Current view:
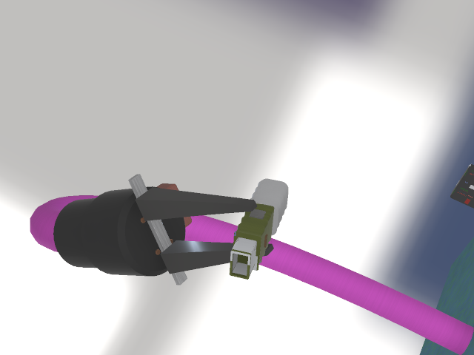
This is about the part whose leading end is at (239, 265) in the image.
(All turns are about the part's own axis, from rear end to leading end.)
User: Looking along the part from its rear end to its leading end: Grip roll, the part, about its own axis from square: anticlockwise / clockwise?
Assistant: Anticlockwise
